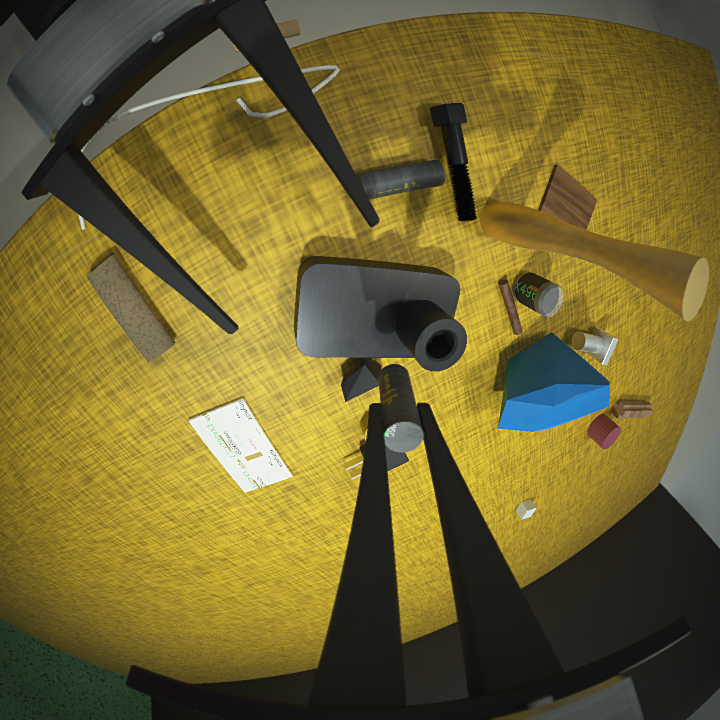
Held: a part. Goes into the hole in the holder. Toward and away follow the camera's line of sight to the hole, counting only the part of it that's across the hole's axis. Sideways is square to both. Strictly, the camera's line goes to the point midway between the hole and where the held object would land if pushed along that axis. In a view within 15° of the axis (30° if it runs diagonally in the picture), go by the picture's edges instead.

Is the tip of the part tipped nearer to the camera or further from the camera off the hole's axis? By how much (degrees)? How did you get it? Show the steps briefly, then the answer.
Tip at [393, 377]
30 mm back along its center line: [399, 413]
If it were straight, that would be at [416, 413]
The difference has a component of 8.8 px nearer to the camera
At about 1.71 px/mm, that's 8.8 / 1.71 = 5.1 mm
Its tail end leans asin(5.1 / 30) = 10° that way, so its tip points further from the camera
So: Further, 10°
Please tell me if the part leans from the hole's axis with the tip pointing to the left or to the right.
Right
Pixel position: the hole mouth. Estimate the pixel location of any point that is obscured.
[441, 346]
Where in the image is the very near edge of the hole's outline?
[434, 335]
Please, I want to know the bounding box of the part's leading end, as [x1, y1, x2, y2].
[378, 363, 409, 390]
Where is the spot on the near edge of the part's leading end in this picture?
[384, 366]
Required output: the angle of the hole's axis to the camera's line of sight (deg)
38°
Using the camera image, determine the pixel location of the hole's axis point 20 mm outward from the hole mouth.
[460, 364]
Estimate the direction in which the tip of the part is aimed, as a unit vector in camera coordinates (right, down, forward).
[0.00, -0.46, 0.89]
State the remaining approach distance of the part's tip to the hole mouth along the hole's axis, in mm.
3.5 mm
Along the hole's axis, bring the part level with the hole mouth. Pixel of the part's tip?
[391, 374]
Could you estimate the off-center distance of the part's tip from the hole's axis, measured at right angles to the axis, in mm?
29.7 mm
